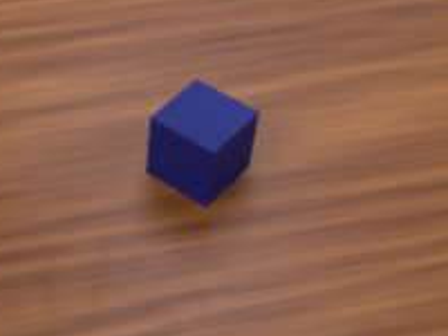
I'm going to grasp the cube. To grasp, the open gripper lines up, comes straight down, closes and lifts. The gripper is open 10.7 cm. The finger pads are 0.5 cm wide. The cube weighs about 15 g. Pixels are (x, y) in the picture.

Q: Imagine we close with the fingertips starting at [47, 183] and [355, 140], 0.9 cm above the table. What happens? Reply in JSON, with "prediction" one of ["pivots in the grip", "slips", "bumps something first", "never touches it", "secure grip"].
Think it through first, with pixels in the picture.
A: Way in: clear.
The fingers overlap it by 1.7 cm from their tips.
Width at the pads: 3.3 cm
Once gripped, the pads press on it about 10° from head-on.
Weight: about 15 g
Center of mass: [201, 142], 0.6 cm horizontally from the middle of where it's gripped
The pads can hold that.
Answer: {"prediction": "secure grip"}
